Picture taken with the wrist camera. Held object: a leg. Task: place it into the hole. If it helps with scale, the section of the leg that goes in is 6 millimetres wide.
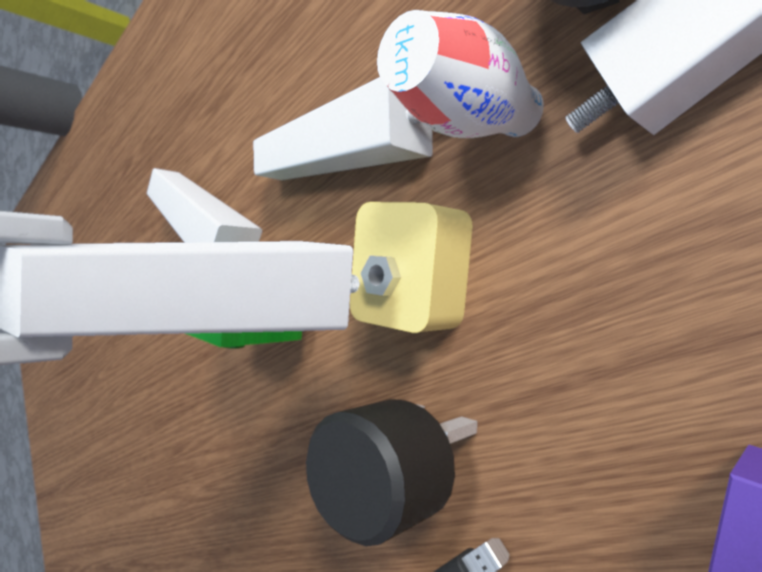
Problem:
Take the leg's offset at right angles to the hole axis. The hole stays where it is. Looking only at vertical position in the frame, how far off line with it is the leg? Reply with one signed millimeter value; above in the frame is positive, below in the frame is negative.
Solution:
-2.8 mm

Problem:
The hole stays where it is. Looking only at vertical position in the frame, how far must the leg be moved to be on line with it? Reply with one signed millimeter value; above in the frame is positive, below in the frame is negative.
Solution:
+2.8 mm
